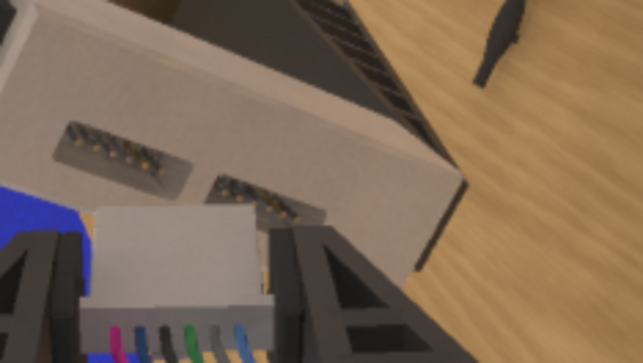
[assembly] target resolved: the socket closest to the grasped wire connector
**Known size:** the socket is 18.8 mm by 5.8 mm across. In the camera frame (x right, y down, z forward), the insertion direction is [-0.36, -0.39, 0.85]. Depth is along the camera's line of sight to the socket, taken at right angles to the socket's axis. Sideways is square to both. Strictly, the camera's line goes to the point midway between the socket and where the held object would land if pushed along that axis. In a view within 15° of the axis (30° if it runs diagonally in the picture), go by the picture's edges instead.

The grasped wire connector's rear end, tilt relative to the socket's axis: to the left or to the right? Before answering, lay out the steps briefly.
Leading end at [175, 223]
20 mm back along its center line: [176, 319]
If it were straight, that would be at [245, 309]
The difference has a component of 59.6 px to the left
At about 9.78 px/mm, that's 59.6 / 9.78 = 6.1 mm
Its rear end leans asin(6.1 / 20) = 18° that way, so its leading end points to the right
Answer: Left
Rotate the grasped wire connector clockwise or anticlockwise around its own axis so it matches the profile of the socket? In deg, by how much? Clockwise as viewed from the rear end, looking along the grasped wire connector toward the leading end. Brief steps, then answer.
Across its leading end, its midline runs from [96, 224] to [253, 222]
Matched to the socket, that would run from [105, 190] to [243, 255]
So it's rolled about 30° anticlockwise
Answer: Clockwise, 30°
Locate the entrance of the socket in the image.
[124, 161]
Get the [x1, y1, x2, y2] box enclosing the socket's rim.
[50, 118, 196, 202]
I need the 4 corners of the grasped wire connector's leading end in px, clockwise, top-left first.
[95, 205], [253, 202], [253, 240], [97, 243]
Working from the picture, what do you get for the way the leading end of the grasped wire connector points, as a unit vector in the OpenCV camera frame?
[-0.01, -0.43, 0.90]
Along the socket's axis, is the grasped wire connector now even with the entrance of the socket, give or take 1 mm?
No
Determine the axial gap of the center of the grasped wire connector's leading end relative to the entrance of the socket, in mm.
17.4 mm
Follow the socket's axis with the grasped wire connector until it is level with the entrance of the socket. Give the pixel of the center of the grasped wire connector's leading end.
[124, 162]
